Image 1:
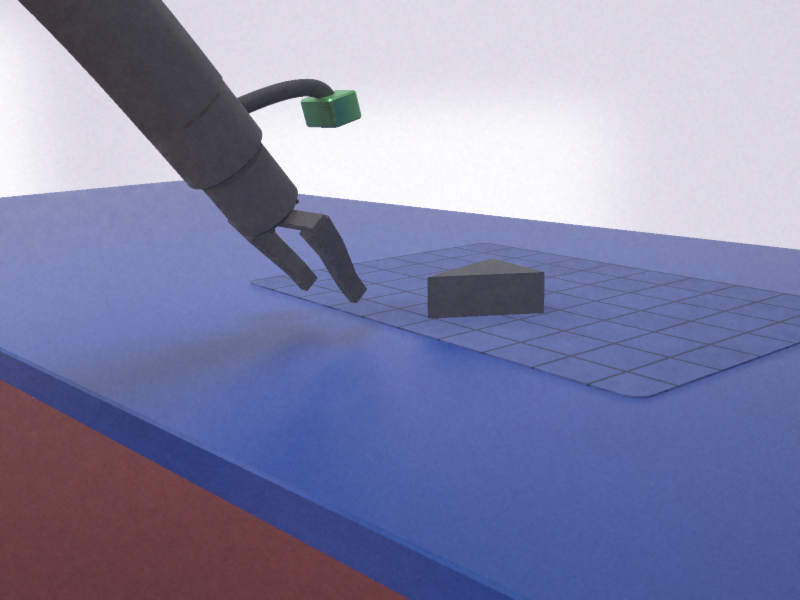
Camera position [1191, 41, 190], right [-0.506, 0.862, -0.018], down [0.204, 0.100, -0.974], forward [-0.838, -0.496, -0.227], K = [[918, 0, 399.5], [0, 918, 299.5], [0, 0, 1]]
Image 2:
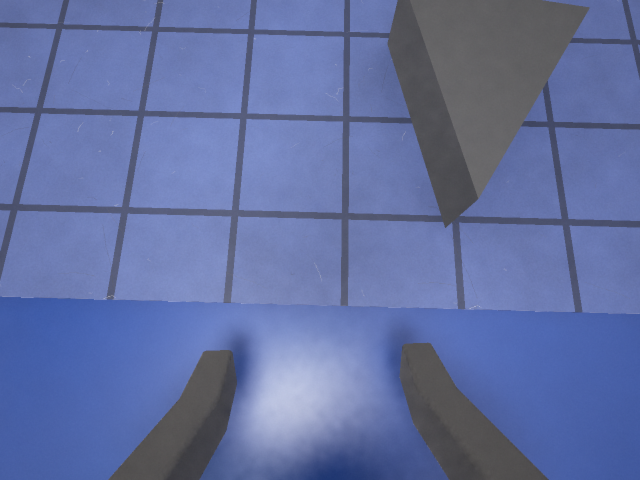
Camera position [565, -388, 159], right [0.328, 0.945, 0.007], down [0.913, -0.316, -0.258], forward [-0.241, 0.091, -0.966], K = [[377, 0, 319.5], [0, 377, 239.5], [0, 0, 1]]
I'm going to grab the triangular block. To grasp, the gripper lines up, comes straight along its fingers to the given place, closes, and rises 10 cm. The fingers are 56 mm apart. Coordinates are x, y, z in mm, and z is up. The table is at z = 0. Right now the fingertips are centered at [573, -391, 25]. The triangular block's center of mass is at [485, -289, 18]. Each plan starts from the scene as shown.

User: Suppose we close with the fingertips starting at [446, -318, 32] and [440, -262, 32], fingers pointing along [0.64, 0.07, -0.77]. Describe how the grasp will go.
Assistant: It slips out of the fingers as they lift.

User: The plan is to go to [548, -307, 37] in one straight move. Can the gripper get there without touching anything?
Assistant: Yes.
